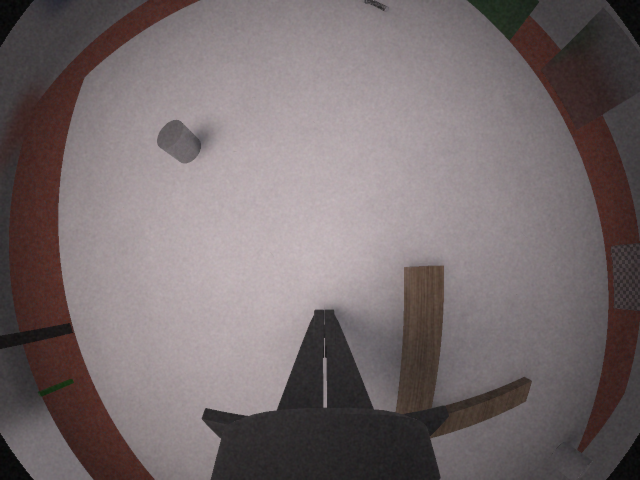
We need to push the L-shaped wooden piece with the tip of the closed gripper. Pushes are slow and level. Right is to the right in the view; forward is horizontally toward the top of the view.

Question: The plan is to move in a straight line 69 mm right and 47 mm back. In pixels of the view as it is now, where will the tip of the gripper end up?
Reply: [423, 375]

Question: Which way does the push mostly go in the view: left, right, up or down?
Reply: right

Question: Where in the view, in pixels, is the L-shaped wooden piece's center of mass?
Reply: [452, 389]

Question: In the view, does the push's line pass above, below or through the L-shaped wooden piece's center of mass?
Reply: Through it

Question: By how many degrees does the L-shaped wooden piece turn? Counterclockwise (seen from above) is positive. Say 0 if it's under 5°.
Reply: 0
